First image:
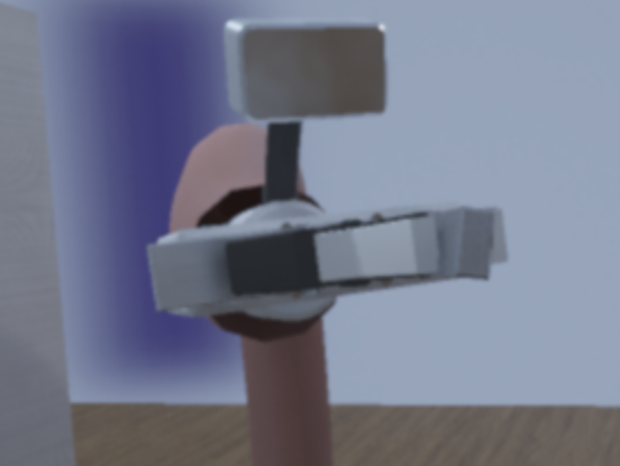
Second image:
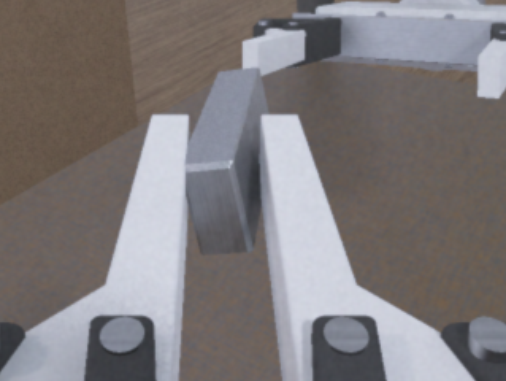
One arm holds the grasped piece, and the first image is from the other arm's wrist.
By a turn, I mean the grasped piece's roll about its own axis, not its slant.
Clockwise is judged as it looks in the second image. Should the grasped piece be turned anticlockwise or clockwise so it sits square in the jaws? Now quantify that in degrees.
12° clockwise

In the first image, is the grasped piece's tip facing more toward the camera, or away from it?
Toward
